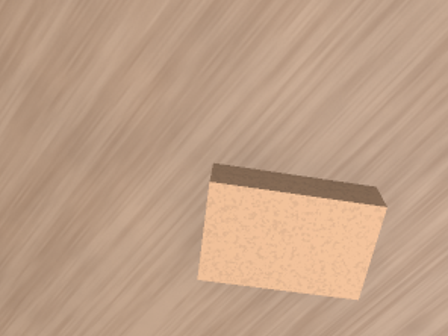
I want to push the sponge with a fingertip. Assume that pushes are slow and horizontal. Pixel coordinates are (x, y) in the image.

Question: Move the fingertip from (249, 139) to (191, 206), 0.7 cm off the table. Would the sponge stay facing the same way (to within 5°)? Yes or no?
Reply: No
